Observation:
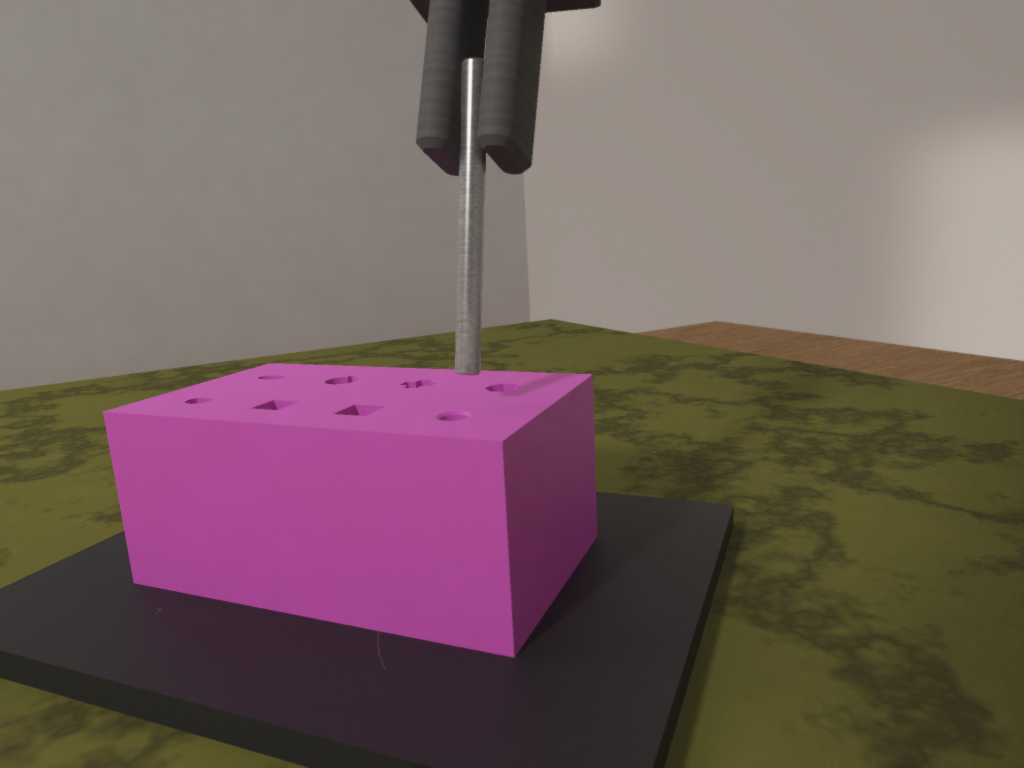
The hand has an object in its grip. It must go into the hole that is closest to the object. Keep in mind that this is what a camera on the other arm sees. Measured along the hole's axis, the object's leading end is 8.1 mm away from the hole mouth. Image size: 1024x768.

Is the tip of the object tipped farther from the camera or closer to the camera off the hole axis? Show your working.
If it were straight, the object would be seen about 78° from end-on
It's seen about 84° from end-on
Its top leans 84 - 78 = 6° farther from the camera, so its tip points closer to the camera
So: closer
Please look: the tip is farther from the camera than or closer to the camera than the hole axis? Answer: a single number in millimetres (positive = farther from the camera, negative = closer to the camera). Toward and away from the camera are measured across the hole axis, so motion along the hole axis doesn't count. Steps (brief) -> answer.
Tip at (467, 374), hole at (453, 415)
Gap along the axis ≈ 8.1 mm
Pushed straight in, it lands at (470, 409)
Its miss has a component of 5.7 px farther from the camera
Scale that way ≈ 1.13 px/mm
Offset = 5.7 / 1.13 = 5.0 mm
So: 5.0
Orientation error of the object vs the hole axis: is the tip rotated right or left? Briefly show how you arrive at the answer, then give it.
Tip at (467, 374)
50 mm back along its center line: (473, 145)
If it were straight, that would be at (452, 141)
The difference has a component of 20.9 px right
At about 4.68 px/mm, that's 20.9 / 4.68 = 4.5 mm
Its top leans asin(4.5 / 50) = 5° that way, so its tip points left
So: left
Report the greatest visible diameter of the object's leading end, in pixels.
22 px
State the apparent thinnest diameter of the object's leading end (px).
2 px
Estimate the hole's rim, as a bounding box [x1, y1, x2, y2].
[438, 411, 468, 420]
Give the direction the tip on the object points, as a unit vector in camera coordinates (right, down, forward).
[-0.03, 0.99, 0.11]
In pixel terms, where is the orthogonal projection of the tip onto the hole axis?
(451, 380)
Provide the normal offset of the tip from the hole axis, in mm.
6.3 mm
